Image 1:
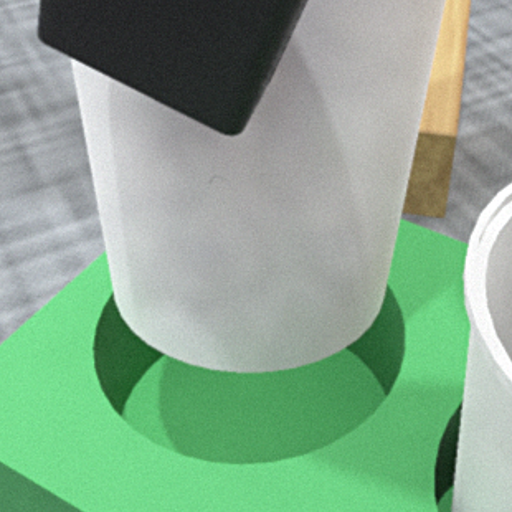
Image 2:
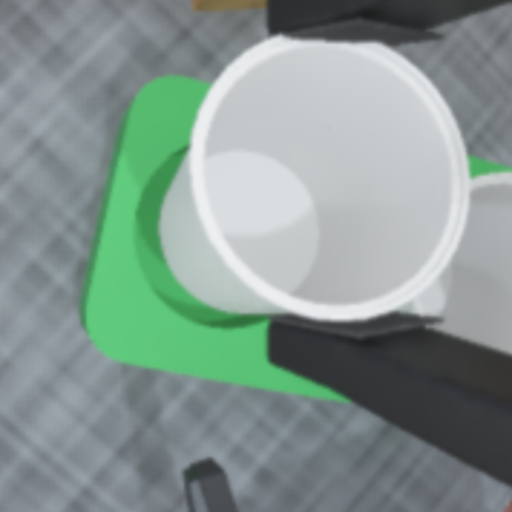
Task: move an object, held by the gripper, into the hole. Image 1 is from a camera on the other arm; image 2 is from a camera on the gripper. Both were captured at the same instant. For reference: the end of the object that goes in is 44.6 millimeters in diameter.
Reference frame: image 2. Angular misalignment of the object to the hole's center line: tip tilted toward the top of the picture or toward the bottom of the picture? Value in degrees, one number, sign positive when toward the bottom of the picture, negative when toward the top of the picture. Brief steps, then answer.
Tip at (242,229)
50 mm back along its center line: (300,193)
If it were straight, that would be at (300,222)
The difference has a component of 29.1 px toward the top of the picture
At about 4.72 px/mm, that's 29.1 / 4.72 = 6.2 mm
Its tail end leans asin(6.2 / 50) = 7° that way, so its tip points toward the bottom of the picture
=> 7
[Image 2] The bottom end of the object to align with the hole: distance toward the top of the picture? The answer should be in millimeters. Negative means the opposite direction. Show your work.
Tip at (242,229), hole at (229,232)
Gap along the axis ≈ 12.9 mm
Pushed straight in, it lands at (231,231)
Its miss has a component of 1.3 px toward the top of the picture
Scale that way ≈ 3.55 px/mm
Offset = 1.3 / 3.55 = 0.4 mm
=> -0.4
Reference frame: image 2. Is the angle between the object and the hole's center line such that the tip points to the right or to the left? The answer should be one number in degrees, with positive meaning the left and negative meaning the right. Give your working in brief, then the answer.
Tip at (242,229)
50 mm back along its center line: (300,193)
If it were straight, that would be at (300,222)
The difference has a component of 0.8 px to the right
At about 4.5 px/mm, that's 0.8 / 4.5 = 0.2 mm
Its tail end leans asin(0.2 / 50) = 0° that way
=> 0
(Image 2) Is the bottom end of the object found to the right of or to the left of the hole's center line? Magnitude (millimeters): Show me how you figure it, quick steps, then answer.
Tip at (242,229), hole at (229,232)
Gap along the axis ≈ 12.9 mm
Pushed straight in, it lands at (231,231)
Its miss has a component of 1.3 px to the right
Scale that way ≈ 3.46 px/mm
Offset = 1.3 / 3.46 = 0.4 mm
=> 0.4 mm right
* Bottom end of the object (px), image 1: (251,276)
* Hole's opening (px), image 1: (251,328)
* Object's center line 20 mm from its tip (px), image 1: (252,174)
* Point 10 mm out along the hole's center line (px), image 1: (248,289)
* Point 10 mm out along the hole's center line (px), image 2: (238,231)
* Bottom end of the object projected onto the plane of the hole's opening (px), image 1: (253,327)
